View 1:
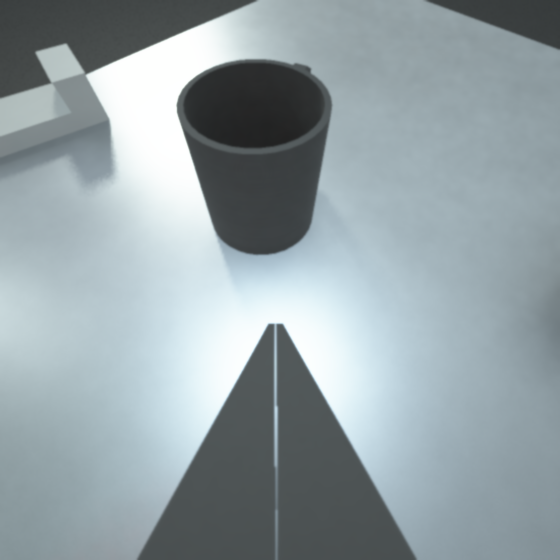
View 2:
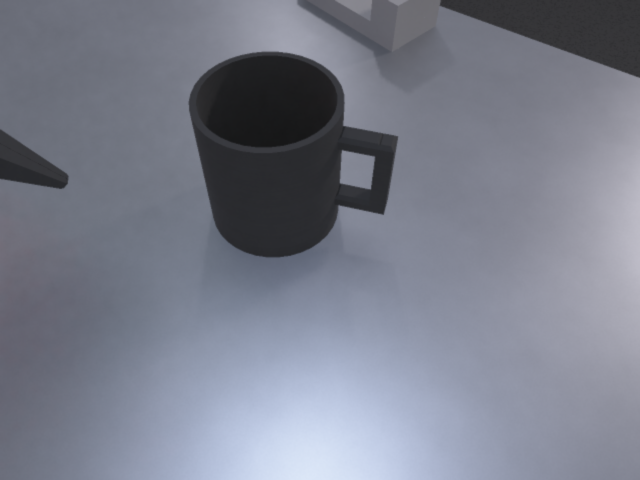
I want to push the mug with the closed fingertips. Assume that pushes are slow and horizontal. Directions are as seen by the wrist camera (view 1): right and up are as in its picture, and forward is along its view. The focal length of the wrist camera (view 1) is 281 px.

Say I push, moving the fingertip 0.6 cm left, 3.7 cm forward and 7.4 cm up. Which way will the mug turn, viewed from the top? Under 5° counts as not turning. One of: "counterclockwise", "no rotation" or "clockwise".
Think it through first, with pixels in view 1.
The push goes from (275, 327) to (265, 182).
In view 1, it goes mostly up.
The center of mass is at (263, 169). Projected to the push's height, it's at (262, 149).
The push's line passes through the center of mass.
Pushing up, through the center of mass, slides it with almost no turn.
Answer: no rotation

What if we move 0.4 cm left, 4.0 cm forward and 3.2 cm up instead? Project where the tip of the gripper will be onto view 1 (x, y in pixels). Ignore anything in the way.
(269, 259)

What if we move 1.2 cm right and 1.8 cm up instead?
(303, 284)
